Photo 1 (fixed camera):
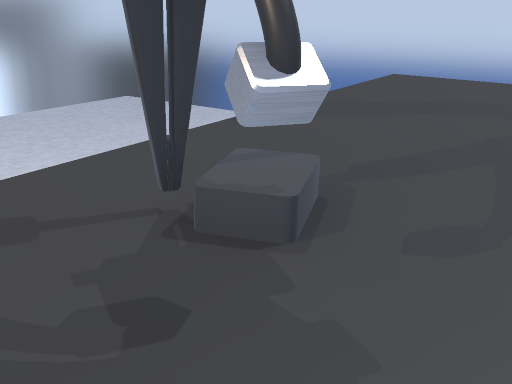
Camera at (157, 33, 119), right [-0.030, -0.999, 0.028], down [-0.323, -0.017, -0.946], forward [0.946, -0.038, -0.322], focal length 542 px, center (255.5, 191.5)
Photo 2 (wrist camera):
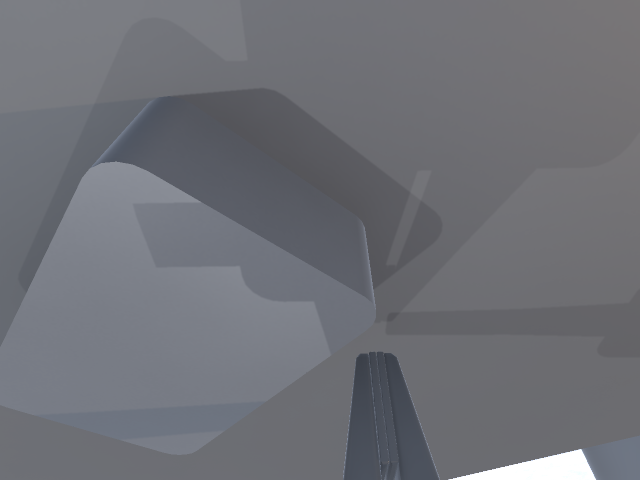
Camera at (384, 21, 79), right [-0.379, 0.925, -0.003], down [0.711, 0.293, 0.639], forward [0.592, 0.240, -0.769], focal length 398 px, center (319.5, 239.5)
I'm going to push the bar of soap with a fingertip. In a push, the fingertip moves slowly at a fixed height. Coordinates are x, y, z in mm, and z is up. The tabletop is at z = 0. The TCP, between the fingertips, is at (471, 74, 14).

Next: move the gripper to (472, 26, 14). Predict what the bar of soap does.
It slides along with almost no turn.

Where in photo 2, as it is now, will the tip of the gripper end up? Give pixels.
(209, 324)

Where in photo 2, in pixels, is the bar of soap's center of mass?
(175, 314)

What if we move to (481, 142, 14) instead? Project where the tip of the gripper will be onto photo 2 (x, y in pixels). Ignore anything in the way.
(537, 421)

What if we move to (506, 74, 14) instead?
(327, 417)

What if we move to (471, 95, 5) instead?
(431, 352)

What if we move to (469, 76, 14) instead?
(383, 360)

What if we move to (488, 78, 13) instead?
(360, 393)
